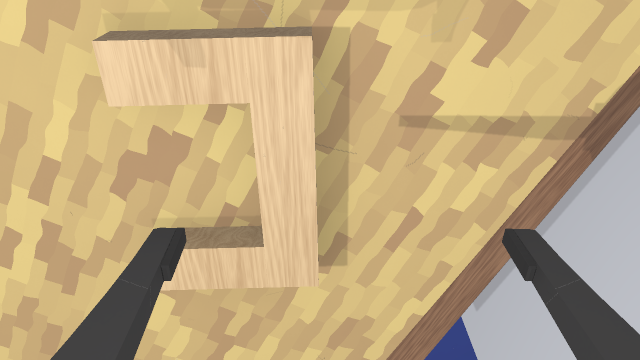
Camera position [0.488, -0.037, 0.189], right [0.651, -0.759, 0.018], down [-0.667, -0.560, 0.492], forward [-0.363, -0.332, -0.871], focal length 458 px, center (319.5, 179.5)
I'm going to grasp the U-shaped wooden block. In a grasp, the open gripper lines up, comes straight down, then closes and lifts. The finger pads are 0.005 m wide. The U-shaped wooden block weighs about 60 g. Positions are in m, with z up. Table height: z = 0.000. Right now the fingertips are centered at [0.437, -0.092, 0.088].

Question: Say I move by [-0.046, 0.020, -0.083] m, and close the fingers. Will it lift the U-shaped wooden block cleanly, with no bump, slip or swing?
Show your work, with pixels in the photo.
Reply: Open fingertips: [135, 163] and [327, 165]
Their height above the table: 0.005 m
Way in: clear.
The fingers overlap it by 0.012 m from their tips.
Width at the pads: 0.024 m
Once gripped, the pads press on it head-on.
Weight: about 60 g
Center of mass: [244, 172], 0.020 m horizontally from the middle of where it's gripped
The pads can hold that.
Answer: Yes
